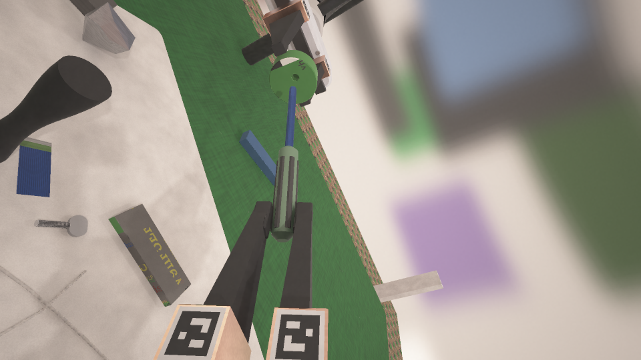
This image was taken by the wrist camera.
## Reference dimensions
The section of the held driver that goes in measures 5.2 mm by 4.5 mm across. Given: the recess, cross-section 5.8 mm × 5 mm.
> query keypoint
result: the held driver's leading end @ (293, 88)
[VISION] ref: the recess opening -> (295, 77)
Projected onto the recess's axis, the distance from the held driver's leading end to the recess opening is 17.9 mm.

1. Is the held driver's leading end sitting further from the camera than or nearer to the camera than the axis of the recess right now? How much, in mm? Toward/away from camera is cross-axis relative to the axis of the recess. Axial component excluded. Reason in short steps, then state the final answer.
Tip at (293, 88), recess at (295, 77)
Gap along the axis ≈ 17.9 mm
Pushed straight in, it lands at (295, 77)
Its miss has a component of 0.2 px further from the camera
Scale that way ≈ 1.24 px/mm
Offset = 0.2 / 1.24 = 0.2 mm
So: 0.2 mm further
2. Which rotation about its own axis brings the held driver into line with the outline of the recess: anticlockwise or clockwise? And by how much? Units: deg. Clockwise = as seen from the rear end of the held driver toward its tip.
Unclear from this view: probably between 17° clockwise and 20° anticlockwise. A closer look or another angle would help.
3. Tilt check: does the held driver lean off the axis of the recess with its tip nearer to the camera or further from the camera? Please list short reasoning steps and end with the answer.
If it were straight, the held driver would be seen about 27° from end-on
It's seen about 41° from end-on
Its rear end leans 41 - 27 = 14° further from the camera, so its tip points nearer to the camera
So: Nearer
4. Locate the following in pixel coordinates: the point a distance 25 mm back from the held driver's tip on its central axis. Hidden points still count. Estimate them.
(291, 113)
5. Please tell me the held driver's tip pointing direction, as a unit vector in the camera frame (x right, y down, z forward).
[0.00, -0.86, 0.50]
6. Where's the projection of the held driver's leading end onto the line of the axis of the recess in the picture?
(292, 88)
